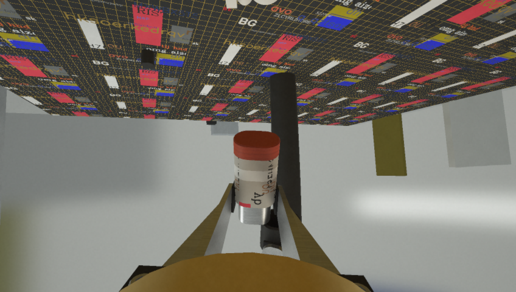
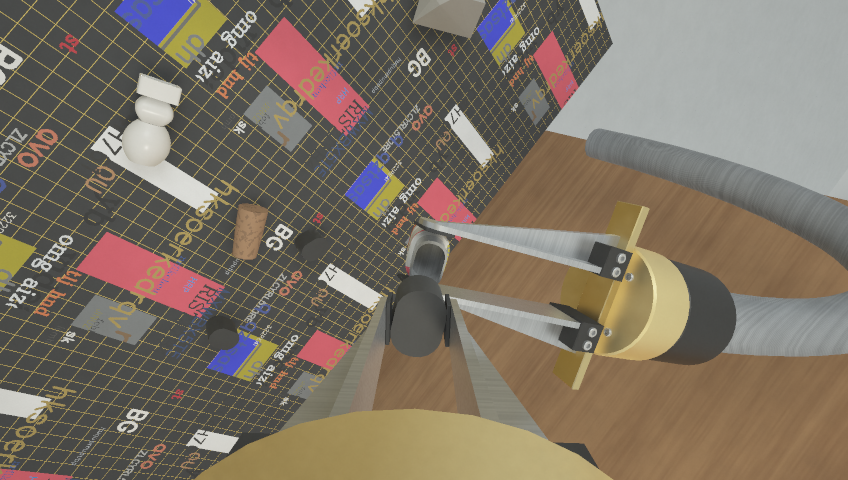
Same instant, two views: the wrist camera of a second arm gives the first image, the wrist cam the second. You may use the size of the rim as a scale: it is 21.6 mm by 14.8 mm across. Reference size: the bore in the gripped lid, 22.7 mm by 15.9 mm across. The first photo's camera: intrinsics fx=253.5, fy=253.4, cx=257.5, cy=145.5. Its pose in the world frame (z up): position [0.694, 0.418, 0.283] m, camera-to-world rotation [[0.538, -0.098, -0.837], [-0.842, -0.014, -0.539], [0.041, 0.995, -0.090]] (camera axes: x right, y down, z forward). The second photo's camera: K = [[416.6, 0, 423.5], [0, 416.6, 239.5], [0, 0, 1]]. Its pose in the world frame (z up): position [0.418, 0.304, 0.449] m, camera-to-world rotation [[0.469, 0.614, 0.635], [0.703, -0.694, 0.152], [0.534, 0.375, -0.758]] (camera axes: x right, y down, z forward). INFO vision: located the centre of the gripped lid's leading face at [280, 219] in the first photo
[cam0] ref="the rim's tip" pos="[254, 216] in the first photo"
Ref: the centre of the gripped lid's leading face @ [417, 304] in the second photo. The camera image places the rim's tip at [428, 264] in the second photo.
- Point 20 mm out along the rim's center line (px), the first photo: [253, 236]
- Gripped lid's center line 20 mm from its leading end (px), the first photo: [278, 239]
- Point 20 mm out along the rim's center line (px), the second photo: [429, 276]
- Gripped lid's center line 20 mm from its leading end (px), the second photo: [418, 320]
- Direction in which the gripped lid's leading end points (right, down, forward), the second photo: [-0.04, -0.17, 0.98]
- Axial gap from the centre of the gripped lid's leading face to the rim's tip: 0.001 m
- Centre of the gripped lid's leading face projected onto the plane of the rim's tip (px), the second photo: [417, 303]
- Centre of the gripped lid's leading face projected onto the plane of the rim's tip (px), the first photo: [281, 217]
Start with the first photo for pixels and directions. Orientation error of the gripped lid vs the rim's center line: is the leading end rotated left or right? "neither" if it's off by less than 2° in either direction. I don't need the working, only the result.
neither
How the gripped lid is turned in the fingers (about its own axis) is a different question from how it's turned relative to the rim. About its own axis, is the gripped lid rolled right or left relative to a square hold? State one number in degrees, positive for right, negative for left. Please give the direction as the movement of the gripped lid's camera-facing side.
11
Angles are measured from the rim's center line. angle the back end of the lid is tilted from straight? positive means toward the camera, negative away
+2°
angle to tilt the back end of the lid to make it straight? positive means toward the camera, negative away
-2°
